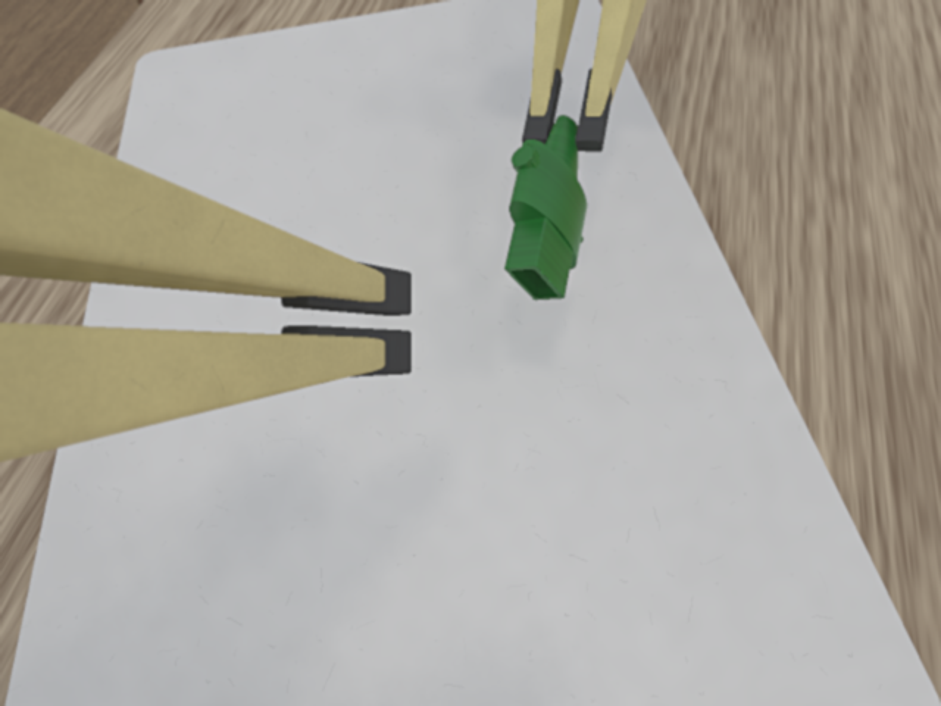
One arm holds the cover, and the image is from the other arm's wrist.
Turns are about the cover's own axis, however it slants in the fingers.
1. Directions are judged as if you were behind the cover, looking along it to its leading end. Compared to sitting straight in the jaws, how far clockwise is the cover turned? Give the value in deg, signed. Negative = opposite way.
18
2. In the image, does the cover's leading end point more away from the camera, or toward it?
Toward
